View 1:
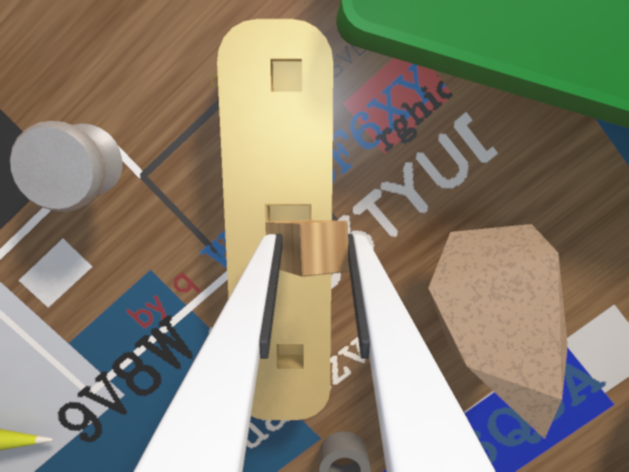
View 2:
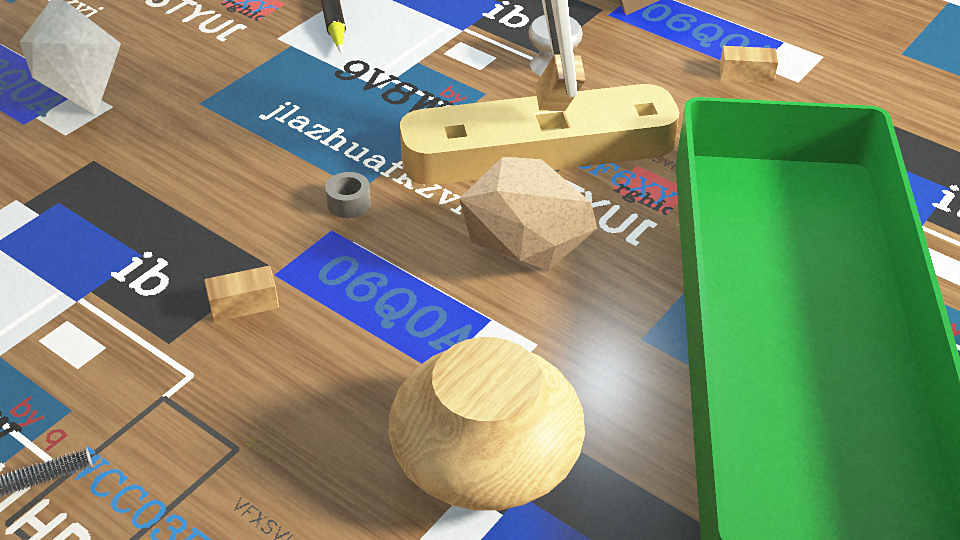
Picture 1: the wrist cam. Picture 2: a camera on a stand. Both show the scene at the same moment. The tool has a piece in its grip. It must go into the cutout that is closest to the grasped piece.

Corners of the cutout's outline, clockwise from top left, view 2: x=535, y=113, x=562, y=110, x=569, y=127, x=541, y=130
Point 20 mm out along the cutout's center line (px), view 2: x=554, y=85
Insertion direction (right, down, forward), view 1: [0.00, -0.26, 0.97]
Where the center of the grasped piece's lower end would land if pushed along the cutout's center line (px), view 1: x=288, y=232
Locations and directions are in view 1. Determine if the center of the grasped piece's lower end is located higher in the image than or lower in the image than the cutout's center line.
Lower
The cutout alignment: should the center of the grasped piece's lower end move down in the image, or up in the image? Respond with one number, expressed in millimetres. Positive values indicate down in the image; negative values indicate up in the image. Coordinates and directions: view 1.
-2
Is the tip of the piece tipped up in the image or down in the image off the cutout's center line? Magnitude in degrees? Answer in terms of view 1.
11° down
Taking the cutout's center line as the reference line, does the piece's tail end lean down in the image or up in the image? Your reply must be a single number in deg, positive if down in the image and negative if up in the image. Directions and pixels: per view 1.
-11
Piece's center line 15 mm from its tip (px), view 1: x=306, y=245
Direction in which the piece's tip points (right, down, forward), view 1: [-0.40, -0.04, 0.91]
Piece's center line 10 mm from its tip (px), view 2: x=556, y=87
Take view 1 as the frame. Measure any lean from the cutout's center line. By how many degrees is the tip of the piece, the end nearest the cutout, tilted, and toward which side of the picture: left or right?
24° to the left
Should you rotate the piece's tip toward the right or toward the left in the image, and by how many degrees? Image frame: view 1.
Toward the right, 24°
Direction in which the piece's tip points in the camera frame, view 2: [-0.28, 0.39, 0.88]
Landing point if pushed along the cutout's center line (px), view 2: x=548, y=120
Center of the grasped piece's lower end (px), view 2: x=549, y=99
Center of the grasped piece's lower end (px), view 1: x=286, y=242
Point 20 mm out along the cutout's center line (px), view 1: x=284, y=243
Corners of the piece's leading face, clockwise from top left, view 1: x=264, y=222, x=305, y=219, x=307, y=262, x=266, y=266
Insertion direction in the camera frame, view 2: [-0.01, 0.72, 0.70]
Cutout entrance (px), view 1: x=288, y=226
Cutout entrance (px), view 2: x=552, y=120
